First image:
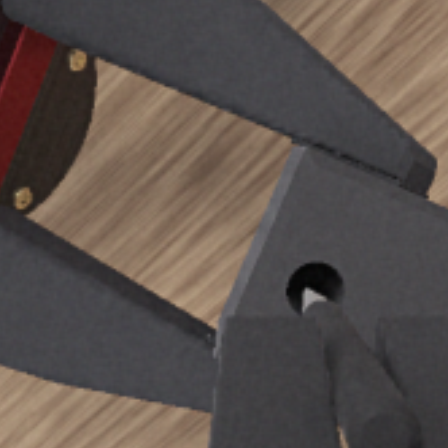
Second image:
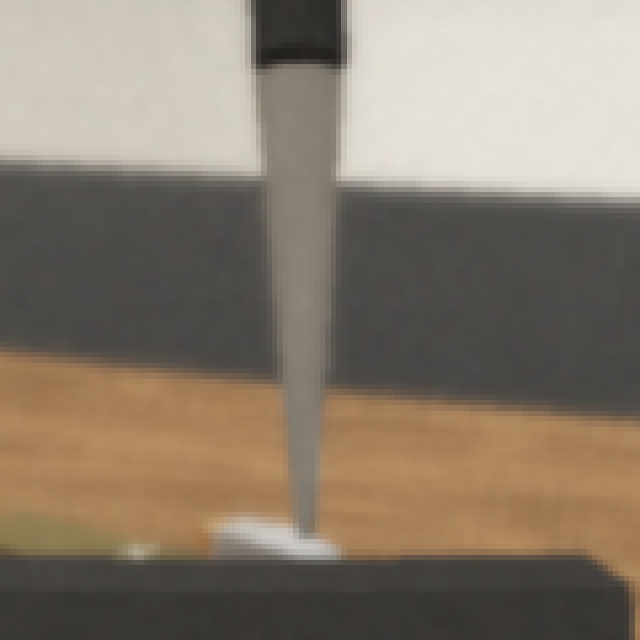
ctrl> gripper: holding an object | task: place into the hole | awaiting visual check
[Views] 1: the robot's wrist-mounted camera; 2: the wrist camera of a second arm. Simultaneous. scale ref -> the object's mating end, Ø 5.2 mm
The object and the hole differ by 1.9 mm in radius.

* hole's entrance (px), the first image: (315, 291)
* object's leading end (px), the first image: (307, 292)
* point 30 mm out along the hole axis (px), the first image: (335, 325)
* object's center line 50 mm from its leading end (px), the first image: (343, 360)
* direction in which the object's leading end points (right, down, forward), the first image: [0.00, -0.13, 0.99]
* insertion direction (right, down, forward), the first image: [0.00, -0.14, 0.99]
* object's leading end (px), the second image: (305, 537)
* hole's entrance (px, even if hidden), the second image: (296, 577)
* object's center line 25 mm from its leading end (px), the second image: (299, 93)
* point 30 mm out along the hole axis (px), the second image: (293, 52)
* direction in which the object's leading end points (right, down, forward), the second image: [0.01, 0.93, -0.38]
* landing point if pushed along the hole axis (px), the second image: (305, 574)
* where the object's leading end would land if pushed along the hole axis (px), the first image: (306, 290)
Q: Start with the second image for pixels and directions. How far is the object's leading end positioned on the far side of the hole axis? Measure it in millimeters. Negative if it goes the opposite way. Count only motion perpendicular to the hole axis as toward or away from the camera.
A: -1
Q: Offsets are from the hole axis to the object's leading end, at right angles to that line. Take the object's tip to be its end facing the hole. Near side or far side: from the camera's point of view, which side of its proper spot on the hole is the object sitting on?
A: Near side
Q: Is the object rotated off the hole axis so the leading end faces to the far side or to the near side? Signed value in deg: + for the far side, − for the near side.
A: 0
